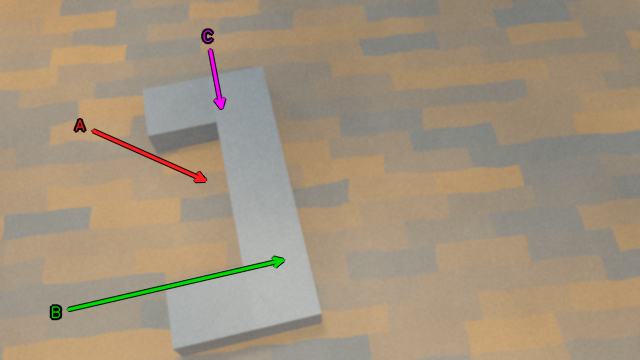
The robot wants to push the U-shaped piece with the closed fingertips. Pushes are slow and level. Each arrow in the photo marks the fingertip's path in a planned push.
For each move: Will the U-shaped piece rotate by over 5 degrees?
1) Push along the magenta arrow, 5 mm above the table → No.
